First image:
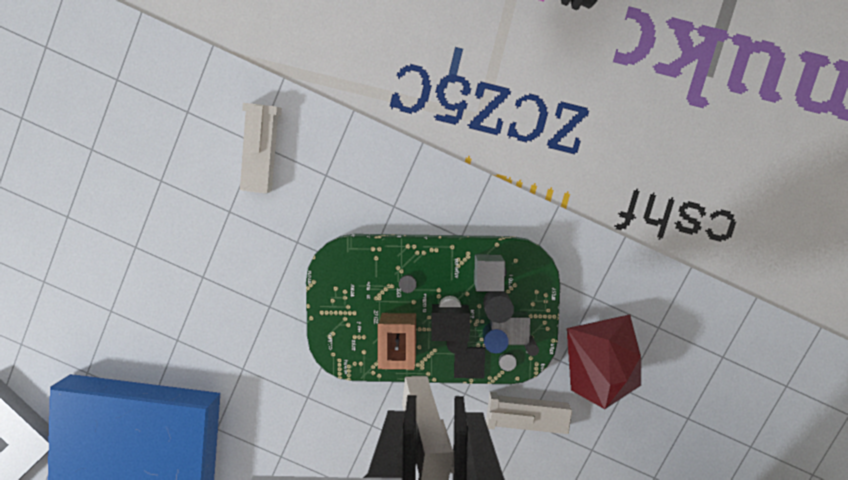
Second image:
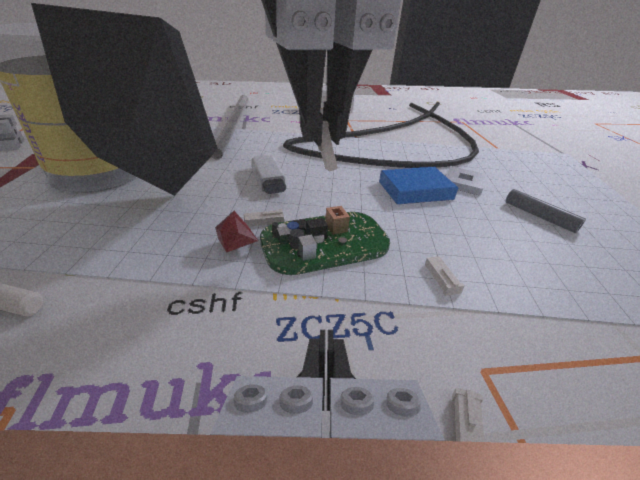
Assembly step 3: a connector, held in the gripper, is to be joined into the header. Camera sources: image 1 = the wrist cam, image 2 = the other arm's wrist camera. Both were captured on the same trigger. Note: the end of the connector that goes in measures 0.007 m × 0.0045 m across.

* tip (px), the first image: (414, 389)
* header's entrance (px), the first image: (396, 346)
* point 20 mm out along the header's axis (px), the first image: (390, 377)
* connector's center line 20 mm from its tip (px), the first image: (434, 463)
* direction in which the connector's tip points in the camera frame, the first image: [-0.19, -0.42, 0.89]
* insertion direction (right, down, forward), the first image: [0.02, -0.16, 0.99]
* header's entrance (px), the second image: (337, 212)
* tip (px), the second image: (331, 169)
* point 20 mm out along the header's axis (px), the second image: (341, 178)
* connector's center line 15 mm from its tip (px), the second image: (324, 138)
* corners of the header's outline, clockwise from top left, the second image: (331, 209), (339, 208), (344, 215), (336, 216)
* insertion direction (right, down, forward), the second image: [-0.05, 0.80, 0.60]
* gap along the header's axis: 25.2 mm
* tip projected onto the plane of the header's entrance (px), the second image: (328, 213)
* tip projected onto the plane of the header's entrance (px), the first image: (418, 348)

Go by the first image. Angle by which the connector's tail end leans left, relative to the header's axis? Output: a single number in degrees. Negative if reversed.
-14

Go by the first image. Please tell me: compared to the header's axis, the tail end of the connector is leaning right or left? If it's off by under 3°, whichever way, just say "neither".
right

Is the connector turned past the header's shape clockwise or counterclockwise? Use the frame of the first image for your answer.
clockwise

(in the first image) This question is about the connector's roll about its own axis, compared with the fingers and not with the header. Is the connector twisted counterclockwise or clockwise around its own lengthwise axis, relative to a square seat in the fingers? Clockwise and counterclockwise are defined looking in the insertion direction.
clockwise

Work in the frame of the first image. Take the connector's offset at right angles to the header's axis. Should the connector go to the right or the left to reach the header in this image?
The left

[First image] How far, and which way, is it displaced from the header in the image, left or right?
5.4 mm right

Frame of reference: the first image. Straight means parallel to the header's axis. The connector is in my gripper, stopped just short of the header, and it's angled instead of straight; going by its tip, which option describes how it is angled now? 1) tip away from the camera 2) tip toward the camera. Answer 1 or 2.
2

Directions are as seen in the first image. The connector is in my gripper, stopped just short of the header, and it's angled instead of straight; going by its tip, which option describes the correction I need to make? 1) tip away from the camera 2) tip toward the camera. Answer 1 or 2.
1

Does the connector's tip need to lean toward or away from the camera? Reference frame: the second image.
It needs to lean away from the camera.
